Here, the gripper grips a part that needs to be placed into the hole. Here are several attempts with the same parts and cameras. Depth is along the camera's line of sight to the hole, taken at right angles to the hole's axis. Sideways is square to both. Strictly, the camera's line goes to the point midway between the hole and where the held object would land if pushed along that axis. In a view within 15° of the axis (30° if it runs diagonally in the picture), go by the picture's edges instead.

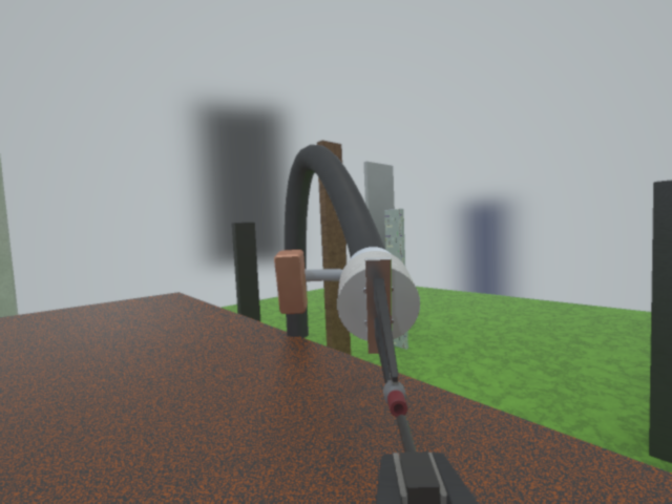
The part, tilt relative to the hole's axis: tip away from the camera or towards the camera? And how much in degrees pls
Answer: 0°
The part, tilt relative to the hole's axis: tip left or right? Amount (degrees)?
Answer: 0°
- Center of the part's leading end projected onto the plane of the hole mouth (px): (398, 408)

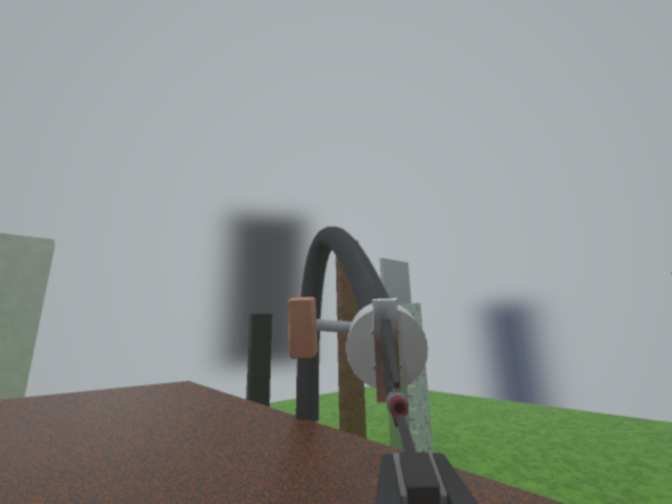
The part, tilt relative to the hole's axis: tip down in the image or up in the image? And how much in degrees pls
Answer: Up, 18°
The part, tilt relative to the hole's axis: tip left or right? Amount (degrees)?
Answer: Left, 3°
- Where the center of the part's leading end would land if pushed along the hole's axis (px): (400, 415)

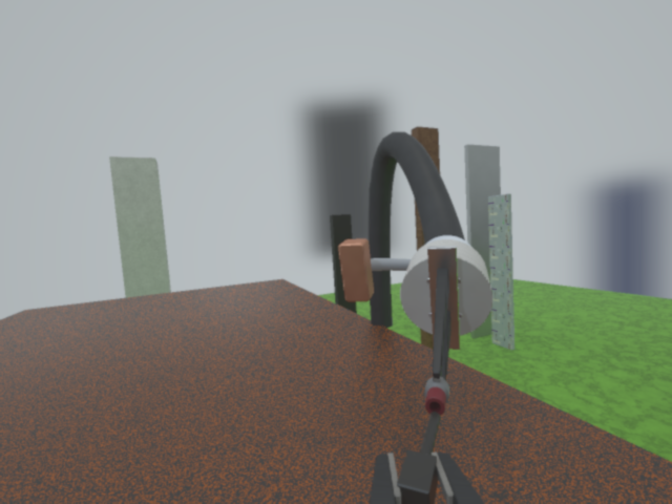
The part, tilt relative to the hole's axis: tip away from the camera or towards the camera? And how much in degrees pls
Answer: Towards, 4°
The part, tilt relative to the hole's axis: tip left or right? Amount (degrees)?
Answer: Right, 4°
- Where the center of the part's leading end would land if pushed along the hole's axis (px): (435, 414)

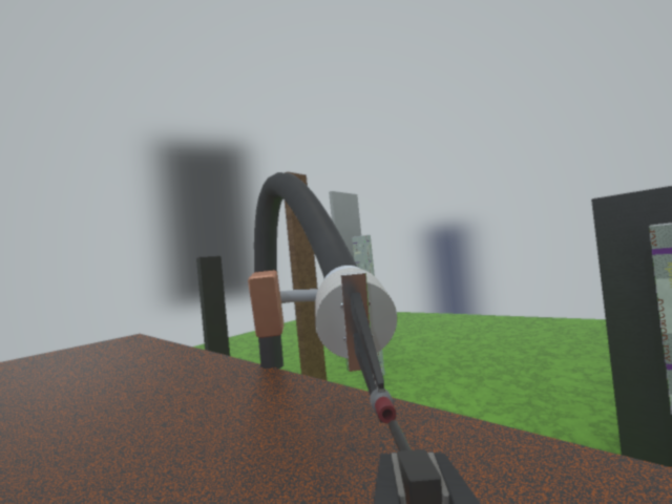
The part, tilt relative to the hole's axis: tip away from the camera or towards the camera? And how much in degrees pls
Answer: 0°
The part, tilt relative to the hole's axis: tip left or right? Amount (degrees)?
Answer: 0°
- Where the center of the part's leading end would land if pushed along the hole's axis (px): (389, 417)

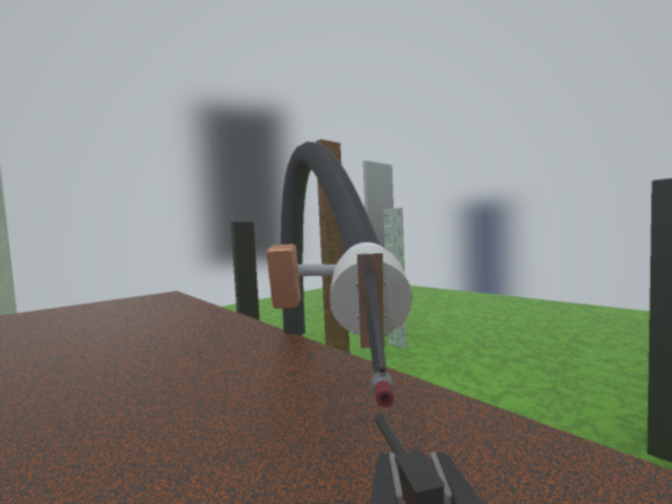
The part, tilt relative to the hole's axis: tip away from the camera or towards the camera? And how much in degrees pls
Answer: Towards, 5°
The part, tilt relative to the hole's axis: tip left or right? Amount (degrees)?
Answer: Left, 14°
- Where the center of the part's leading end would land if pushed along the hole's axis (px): (378, 407)

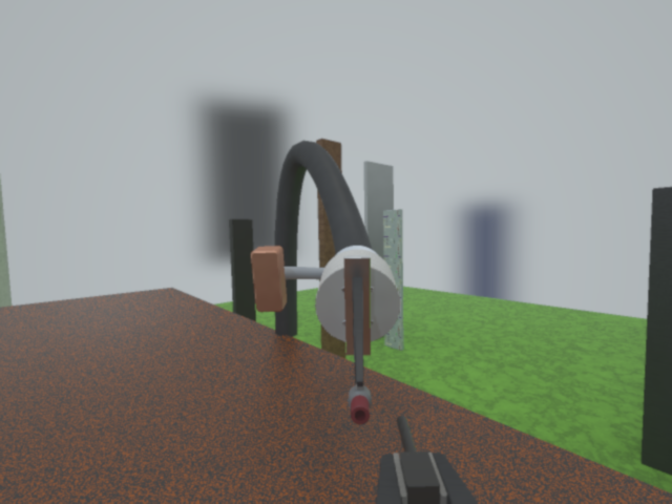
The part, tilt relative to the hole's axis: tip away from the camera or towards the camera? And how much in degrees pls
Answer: Away, 1°
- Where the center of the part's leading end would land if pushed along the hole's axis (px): (401, 420)

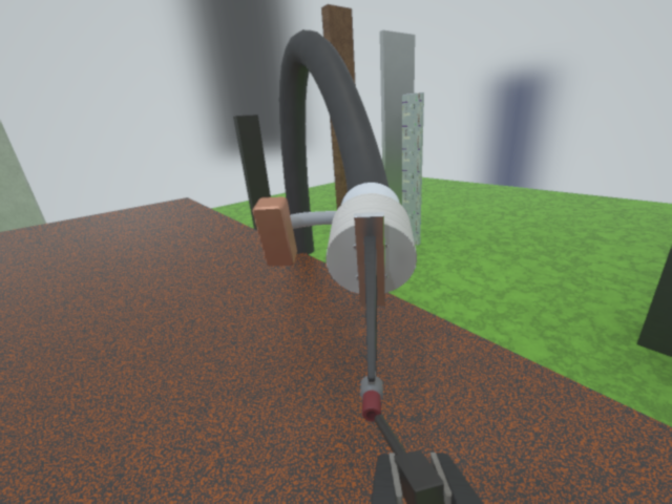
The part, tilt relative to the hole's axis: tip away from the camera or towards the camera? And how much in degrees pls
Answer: Away, 18°
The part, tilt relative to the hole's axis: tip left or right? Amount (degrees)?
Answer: Left, 18°
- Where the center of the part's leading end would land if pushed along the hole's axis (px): (378, 413)

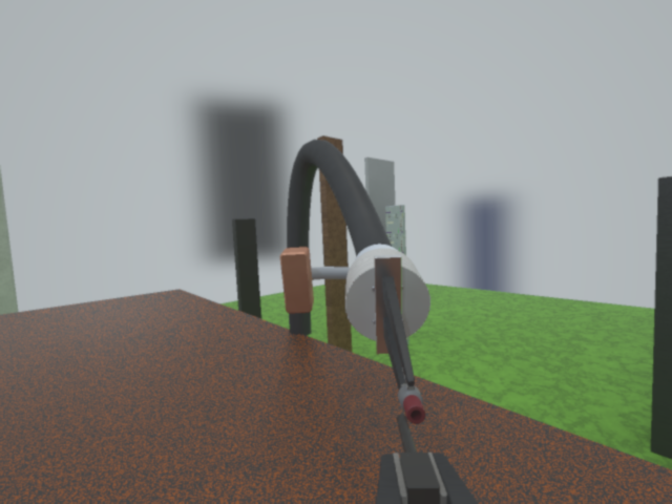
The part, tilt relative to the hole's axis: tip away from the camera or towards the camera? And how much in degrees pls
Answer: 0°
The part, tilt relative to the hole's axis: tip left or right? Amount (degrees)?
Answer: 0°
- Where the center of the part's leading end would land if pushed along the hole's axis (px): (400, 415)
